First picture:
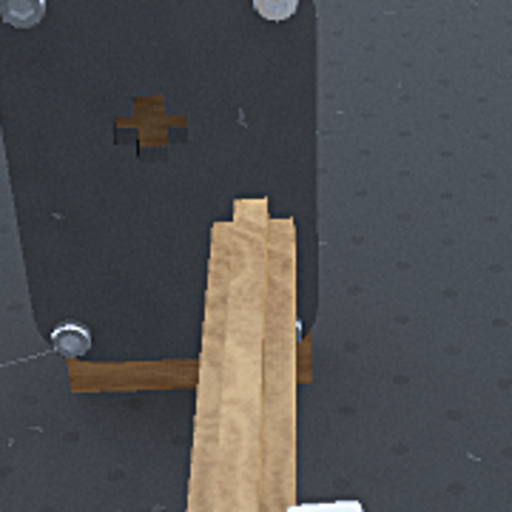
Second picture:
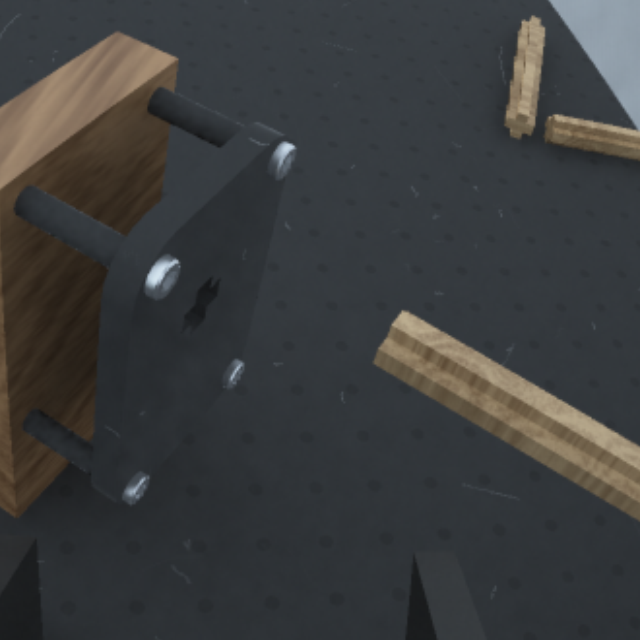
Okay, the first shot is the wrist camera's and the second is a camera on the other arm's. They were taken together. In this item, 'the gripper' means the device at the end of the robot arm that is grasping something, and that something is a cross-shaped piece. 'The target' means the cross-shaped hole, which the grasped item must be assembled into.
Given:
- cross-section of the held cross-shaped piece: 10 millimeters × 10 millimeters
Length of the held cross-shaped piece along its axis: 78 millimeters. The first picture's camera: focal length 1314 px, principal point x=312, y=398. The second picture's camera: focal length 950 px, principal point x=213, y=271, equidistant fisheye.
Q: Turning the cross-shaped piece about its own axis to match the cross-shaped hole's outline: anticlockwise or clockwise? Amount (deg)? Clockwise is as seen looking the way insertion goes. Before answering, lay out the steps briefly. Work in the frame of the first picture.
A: Across its leading end, its midline runs from x=214, y=236 to x=294, y=231
Matched to the cross-shaped hole, that would run from x=214, y=234 to x=294, y=233
So it's rolled about 3° anticlockwise
So: 3° clockwise
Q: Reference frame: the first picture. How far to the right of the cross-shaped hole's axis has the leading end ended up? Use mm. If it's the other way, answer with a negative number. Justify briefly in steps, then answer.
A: Leading end at x=254, y=233, cross-shaped hole at x=150, y=130
Gap along the axis ≈ 27.8 mm
Pushed straight in, it lands at x=249, y=129
Its miss has a component of 99.6 px to the right
Scale that way ≈ 7.12 px/mm
Offset = 99.6 / 7.12 = 14.0 mm
So: +14.0
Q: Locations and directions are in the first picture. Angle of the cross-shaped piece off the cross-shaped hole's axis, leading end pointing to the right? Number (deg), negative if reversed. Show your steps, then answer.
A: Leading end at x=254, y=233
30 mm back along its center line: x=247, y=382
If it were straight, that would be at x=260, y=382
The difference has a component of 12.7 px to the left
At about 9.33 px/mm, that's 12.7 / 9.33 = 1.4 mm
Its back end leans asin(1.4 / 30) = 3° that way, so its leading end points to the right
So: +3
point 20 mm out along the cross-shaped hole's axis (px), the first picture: x=144, y=203
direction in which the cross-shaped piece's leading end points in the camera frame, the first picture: [-0.01, -0.63, 0.78]
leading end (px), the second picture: x=390, y=336
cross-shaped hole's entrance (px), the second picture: x=201, y=305
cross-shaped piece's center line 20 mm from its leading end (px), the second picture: x=495, y=398
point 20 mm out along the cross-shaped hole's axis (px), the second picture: x=309, y=366
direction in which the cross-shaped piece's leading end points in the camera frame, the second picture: [-0.81, -0.48, 0.33]
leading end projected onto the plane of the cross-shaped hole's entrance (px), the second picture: x=245, y=259
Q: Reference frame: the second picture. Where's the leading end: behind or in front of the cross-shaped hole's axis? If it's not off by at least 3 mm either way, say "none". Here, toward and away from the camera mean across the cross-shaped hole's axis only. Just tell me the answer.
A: behind
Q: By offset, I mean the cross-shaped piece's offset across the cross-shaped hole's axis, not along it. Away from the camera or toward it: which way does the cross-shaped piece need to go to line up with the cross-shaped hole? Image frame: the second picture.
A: toward
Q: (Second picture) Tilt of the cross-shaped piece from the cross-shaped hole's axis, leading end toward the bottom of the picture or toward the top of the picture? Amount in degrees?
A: 2° up
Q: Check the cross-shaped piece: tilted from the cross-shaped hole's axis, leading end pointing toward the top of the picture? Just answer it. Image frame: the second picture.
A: yes
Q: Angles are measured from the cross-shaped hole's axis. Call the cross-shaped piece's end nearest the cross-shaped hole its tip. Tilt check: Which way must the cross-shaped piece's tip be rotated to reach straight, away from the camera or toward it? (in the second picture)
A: The tip must be rotated 2° toward the camera.
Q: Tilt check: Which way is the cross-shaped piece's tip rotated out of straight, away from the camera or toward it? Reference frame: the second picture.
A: The tip is rotated 2° away from the camera.
